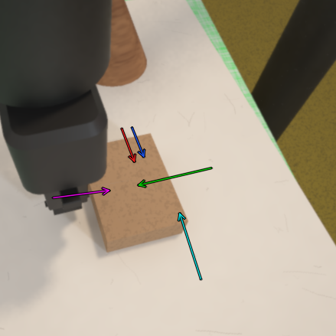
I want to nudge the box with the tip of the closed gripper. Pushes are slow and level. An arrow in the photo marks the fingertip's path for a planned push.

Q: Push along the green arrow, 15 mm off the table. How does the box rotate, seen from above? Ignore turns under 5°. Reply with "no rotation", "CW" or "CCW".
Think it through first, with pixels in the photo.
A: The push goes from (211, 168) to (138, 185).
In the photo, it goes mostly left.
The center of mass is at (129, 190).
The push's line passes through the center of mass.
Pushing left, through the center of mass, slides it with almost no turn.
Answer: no rotation
